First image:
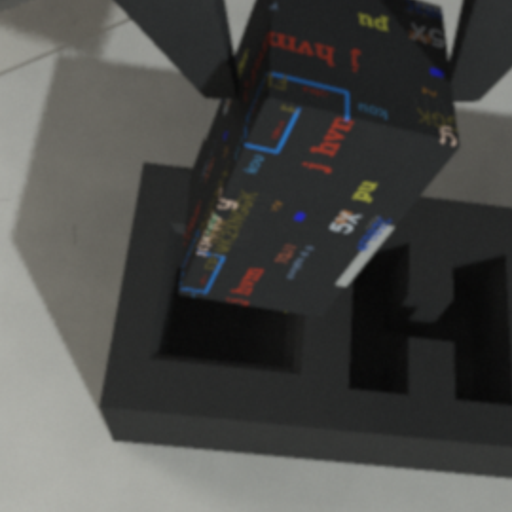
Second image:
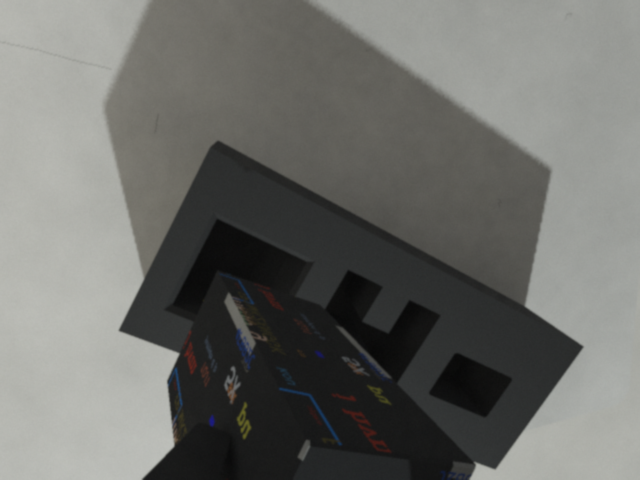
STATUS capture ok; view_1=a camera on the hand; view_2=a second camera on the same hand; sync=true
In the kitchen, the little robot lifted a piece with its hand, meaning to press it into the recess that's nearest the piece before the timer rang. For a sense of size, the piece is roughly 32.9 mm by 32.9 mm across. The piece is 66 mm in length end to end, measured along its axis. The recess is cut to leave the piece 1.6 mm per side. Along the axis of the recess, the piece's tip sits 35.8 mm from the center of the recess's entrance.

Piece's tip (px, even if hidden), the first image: (253, 244)
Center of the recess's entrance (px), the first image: (233, 296)
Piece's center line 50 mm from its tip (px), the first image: (329, 108)
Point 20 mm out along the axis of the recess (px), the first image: (237, 266)
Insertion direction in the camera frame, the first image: [-0.12, 0.43, 0.89]
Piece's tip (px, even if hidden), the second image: (247, 339)
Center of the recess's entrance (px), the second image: (240, 285)
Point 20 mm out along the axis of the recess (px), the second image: (239, 309)
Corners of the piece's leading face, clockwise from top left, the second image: (218, 271), (317, 305), (272, 398), (169, 378)
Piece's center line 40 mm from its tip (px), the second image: (294, 434)
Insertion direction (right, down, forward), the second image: [-0.18, -0.28, 0.94]
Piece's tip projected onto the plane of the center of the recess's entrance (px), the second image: (247, 290)
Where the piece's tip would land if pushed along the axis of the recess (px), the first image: (244, 300)

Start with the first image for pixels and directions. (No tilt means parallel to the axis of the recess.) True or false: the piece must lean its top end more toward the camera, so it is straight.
True

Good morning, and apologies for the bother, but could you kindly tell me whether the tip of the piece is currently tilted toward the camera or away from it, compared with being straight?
Toward

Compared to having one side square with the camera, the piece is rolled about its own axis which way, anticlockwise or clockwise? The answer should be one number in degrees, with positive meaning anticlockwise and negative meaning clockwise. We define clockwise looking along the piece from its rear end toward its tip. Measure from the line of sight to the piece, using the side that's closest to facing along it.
22

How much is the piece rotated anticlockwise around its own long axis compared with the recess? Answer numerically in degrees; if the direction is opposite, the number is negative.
2

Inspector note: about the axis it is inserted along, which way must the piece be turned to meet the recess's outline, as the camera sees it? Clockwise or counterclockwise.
clockwise

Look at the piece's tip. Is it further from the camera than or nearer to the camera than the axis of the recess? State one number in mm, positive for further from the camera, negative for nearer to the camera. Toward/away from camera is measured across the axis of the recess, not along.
-1

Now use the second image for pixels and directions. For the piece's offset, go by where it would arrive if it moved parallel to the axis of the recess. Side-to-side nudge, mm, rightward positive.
-2 mm

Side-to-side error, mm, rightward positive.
2 mm

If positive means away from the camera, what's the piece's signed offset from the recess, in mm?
+2 mm

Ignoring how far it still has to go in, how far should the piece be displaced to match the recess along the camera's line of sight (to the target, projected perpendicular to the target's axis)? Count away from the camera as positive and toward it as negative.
-2 mm

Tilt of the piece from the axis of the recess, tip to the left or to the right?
Left

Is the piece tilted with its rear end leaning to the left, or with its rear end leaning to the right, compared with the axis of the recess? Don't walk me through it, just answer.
Right
